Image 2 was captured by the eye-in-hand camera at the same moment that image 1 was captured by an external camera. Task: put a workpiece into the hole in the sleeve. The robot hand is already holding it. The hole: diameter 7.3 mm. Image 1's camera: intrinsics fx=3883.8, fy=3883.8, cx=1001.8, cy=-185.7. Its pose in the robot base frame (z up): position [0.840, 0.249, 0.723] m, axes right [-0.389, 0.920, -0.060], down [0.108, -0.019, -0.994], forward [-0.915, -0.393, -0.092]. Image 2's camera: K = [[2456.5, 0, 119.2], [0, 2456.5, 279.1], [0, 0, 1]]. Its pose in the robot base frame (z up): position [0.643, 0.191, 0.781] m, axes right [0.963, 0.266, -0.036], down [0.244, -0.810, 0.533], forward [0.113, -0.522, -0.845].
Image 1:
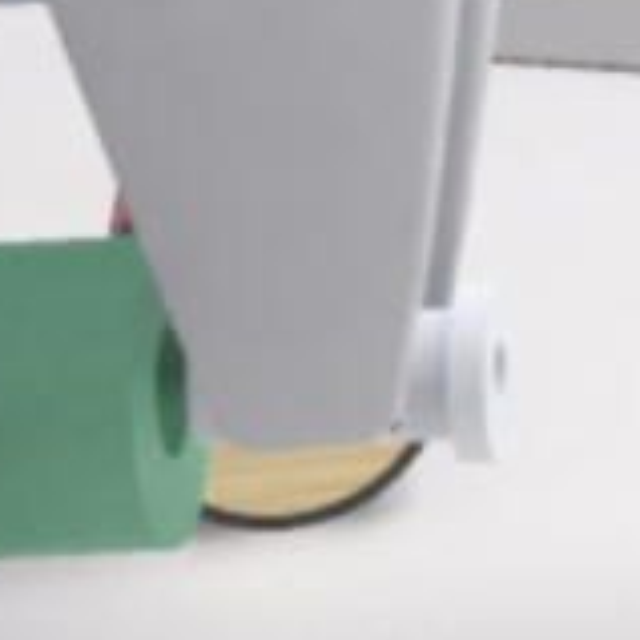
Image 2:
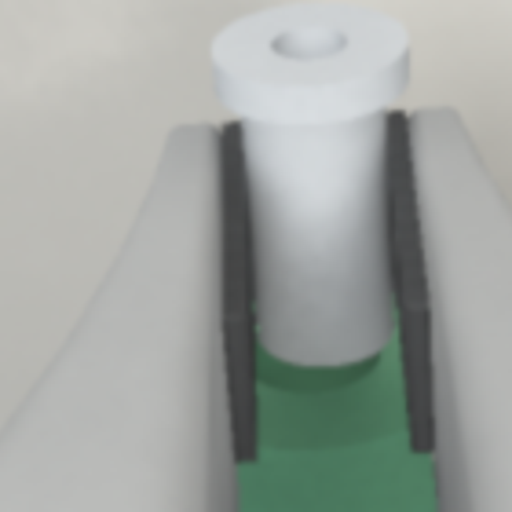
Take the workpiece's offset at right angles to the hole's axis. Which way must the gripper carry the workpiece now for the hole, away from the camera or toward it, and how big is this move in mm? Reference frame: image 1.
Away from the camera, 1.0 mm.
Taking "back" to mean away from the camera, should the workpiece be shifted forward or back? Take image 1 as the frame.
back
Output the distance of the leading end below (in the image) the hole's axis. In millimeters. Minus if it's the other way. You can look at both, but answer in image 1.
-0.6
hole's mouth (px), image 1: (172,391)
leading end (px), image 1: (202,378)
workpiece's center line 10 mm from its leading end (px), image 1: (386,376)
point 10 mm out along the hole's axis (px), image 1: (355,381)
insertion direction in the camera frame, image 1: [-1.00, 0.06, 0.04]
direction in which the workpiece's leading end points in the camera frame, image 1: [-1.00, 0.02, 0.04]
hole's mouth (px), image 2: (310,352)
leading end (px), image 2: (325,329)
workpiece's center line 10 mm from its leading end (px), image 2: (315,156)
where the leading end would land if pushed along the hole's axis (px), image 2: (327,360)
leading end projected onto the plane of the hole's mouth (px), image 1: (167,380)
